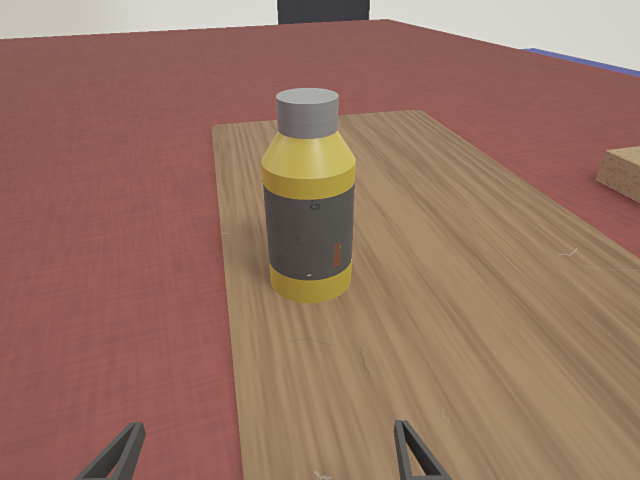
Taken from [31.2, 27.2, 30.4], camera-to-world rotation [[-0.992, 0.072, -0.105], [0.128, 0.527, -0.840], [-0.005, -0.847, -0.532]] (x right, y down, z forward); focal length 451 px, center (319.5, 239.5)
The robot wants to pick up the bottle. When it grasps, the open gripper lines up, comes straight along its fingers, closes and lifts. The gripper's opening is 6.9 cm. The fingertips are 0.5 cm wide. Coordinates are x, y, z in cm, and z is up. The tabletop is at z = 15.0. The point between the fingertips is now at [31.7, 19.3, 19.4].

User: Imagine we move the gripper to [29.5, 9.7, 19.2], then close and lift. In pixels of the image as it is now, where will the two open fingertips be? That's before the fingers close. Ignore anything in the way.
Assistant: [234, 242] and [383, 241]

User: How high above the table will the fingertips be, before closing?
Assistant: 4.2 cm

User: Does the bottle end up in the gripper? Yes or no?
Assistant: No

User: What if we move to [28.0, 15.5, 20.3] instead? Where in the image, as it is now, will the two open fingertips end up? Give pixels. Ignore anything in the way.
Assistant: [271, 302] and [472, 300]
